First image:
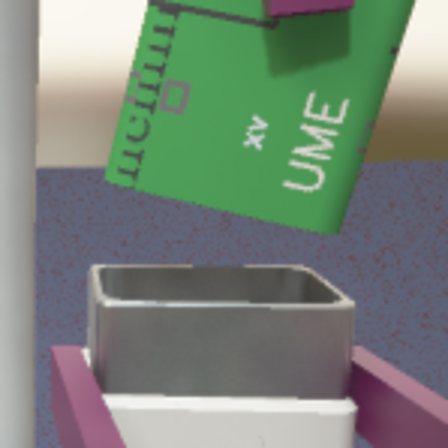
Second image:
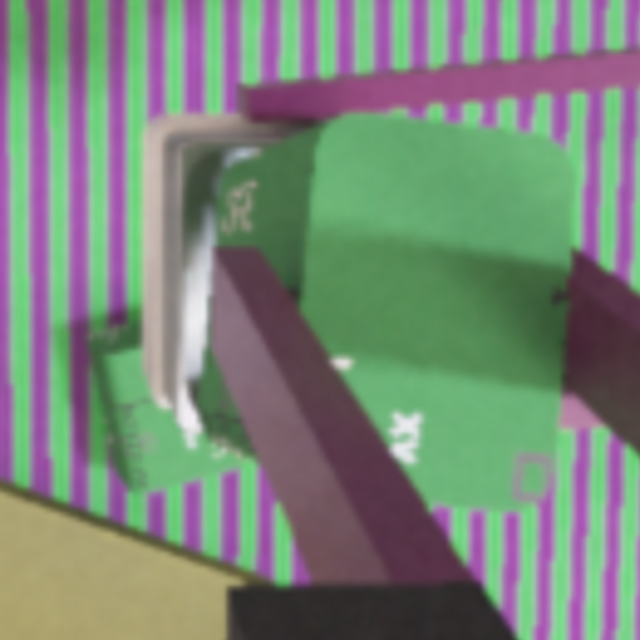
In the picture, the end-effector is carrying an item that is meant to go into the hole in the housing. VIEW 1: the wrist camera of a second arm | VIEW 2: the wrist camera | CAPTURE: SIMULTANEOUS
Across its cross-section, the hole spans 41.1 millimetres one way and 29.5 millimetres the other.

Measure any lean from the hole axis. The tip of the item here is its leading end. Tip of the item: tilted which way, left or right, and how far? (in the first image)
12° to the left
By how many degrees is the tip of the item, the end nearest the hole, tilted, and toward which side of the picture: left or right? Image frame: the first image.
12° to the left
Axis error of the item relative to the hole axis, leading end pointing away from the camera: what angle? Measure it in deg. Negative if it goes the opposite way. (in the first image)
1
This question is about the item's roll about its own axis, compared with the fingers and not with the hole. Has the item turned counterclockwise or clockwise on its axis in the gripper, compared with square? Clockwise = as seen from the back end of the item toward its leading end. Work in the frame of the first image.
clockwise
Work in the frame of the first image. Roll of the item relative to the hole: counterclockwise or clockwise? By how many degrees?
8 degrees clockwise
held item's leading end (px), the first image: [217, 196]
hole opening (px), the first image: [211, 282]
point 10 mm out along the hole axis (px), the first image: [214, 229]
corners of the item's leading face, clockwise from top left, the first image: [113, 161], [319, 208], [343, 239], [101, 182]
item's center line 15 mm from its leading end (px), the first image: [240, 114]
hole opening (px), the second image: [285, 287]
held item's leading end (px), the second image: [311, 309]
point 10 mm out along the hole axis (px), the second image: [300, 301]
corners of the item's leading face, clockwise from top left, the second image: [222, 151], [425, 176], [401, 470], [193, 447]
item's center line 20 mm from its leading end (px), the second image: [355, 309]
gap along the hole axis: 16.2 mm
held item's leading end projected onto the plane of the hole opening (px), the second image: [286, 286]
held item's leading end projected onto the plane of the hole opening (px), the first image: [212, 283]
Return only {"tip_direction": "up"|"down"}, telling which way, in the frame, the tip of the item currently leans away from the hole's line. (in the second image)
{"tip_direction": "down"}
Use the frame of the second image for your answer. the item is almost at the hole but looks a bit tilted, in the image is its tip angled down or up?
its tip is angled down.
